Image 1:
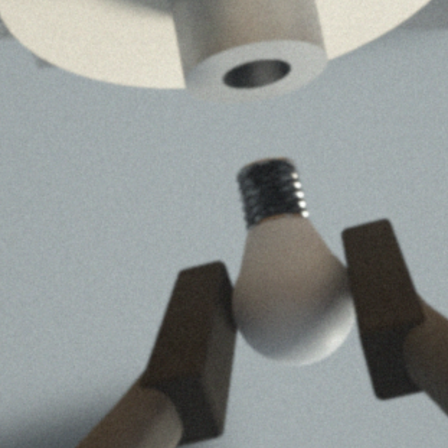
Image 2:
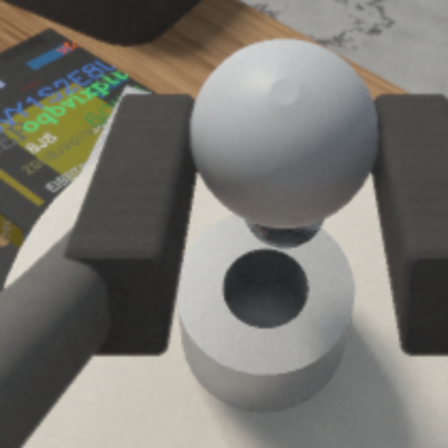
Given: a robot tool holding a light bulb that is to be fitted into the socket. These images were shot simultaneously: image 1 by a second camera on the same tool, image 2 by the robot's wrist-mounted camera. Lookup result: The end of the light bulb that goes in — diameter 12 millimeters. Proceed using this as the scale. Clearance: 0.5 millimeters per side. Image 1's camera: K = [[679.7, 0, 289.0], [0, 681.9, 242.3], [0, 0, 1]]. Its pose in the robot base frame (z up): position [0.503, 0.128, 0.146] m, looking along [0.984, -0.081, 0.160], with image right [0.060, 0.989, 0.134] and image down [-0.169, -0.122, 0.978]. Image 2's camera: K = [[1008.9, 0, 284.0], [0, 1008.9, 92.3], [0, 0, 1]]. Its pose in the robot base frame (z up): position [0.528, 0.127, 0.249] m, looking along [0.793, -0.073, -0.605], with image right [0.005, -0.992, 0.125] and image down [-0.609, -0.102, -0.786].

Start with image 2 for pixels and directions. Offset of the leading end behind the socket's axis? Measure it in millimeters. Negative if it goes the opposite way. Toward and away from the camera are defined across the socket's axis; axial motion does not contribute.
4.2
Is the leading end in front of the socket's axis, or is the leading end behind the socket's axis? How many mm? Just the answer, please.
4.2 mm behind
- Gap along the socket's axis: 16.8 mm
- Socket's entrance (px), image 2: [265, 287]
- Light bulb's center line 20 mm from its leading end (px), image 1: [287, 272]
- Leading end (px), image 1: [266, 170]
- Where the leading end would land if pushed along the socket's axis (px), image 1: [249, 85]
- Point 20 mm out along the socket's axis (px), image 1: [277, 179]
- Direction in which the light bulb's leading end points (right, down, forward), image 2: [0.00, 0.44, 0.90]
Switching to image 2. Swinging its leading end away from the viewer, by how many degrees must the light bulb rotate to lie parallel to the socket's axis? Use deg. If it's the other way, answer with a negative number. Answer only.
-9.4
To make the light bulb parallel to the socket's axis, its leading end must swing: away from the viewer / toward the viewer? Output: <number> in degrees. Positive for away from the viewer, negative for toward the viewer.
-9.4
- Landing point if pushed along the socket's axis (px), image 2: [280, 262]
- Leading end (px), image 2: [284, 208]
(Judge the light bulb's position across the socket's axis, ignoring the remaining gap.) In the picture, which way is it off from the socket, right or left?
right
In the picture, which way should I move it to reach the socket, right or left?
left
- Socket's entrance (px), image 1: [256, 74]
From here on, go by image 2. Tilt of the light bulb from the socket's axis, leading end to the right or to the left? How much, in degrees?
1.5° right
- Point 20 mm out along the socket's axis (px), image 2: [268, 223]
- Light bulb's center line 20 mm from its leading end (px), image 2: [284, 152]
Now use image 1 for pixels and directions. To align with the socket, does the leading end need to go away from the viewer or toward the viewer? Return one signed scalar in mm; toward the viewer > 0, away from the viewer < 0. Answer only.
4.3
